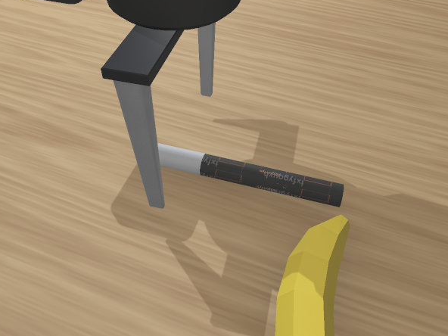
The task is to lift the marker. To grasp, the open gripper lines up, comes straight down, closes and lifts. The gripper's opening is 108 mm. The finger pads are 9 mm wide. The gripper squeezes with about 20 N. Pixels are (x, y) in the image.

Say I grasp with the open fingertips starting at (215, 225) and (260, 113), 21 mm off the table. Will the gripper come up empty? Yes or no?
Yes
